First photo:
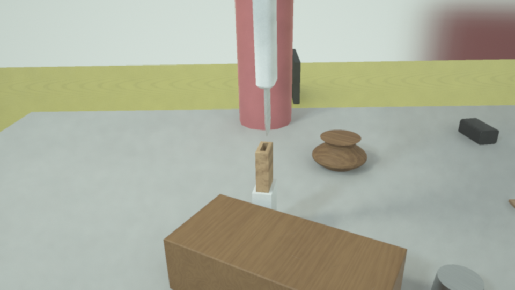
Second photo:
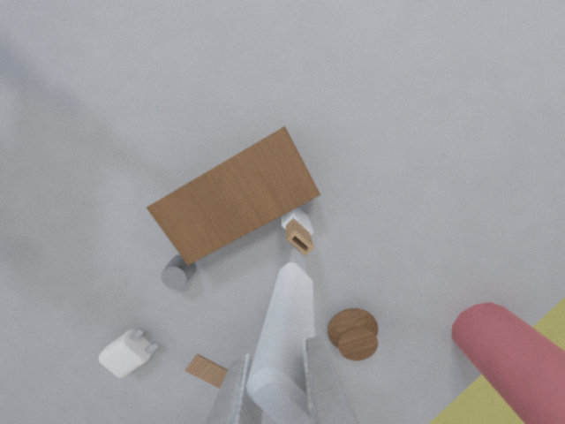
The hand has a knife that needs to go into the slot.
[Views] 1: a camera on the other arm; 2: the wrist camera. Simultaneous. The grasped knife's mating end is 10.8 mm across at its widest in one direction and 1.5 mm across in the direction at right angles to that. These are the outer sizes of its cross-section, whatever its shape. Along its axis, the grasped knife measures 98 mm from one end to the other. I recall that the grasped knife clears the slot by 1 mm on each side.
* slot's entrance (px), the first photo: [264, 146]
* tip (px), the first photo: [268, 132]
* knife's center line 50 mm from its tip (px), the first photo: [266, 57]
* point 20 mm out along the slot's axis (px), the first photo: [263, 117]
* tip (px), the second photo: [298, 253]
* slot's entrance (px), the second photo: [300, 243]
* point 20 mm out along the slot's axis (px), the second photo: [302, 257]
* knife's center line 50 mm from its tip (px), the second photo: [293, 294]
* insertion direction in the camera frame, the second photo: [0.00, -0.27, 0.96]
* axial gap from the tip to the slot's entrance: 9.9 mm
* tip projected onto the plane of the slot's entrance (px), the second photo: [297, 246]
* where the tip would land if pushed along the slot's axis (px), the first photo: [268, 146]
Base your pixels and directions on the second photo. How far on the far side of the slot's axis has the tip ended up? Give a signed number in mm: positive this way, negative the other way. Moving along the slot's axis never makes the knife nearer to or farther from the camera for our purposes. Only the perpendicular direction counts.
1.8
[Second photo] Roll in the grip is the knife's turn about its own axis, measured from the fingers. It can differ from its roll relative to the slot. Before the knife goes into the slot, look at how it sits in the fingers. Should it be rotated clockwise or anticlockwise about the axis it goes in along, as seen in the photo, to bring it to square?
It should be rotated clockwise.
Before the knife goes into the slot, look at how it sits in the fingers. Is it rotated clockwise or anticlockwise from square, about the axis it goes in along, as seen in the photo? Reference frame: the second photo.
It's rotated anticlockwise from square.
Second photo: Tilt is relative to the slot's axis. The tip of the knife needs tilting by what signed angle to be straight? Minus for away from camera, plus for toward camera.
+6°
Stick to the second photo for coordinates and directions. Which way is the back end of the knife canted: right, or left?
It's canted left.
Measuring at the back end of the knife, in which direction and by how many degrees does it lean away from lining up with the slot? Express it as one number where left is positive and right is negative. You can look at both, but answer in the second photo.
+5°
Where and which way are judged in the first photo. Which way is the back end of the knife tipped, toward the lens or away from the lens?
Toward the lens
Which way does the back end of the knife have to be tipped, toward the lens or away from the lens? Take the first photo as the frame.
Away from the lens
